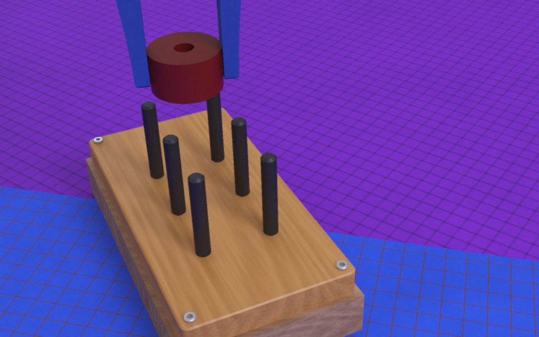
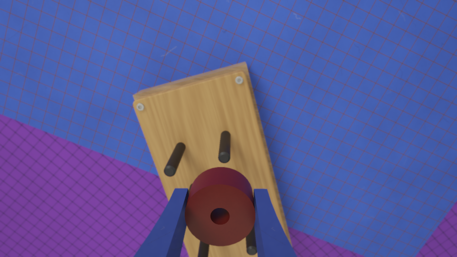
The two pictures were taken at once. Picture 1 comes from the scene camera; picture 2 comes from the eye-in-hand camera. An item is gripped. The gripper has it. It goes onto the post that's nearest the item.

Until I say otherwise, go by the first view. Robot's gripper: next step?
It's lined up and straight, so push it straight on.
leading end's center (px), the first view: (187, 86)
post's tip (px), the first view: (195, 175)
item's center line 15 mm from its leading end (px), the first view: (184, 52)
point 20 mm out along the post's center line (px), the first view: (192, 137)
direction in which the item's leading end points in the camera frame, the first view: [0.02, 0.82, 0.57]
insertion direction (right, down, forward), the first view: [0.02, 0.82, 0.57]
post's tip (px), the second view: (224, 158)
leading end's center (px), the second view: (221, 195)
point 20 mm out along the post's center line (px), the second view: (223, 172)
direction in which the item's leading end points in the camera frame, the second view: [0.01, -0.29, 0.96]
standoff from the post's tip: 44.8 mm
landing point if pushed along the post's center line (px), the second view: (223, 158)
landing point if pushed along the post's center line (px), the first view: (196, 175)

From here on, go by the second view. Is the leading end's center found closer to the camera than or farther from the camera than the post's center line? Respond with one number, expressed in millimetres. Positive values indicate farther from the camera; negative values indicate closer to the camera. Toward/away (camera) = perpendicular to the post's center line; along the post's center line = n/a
+0.1
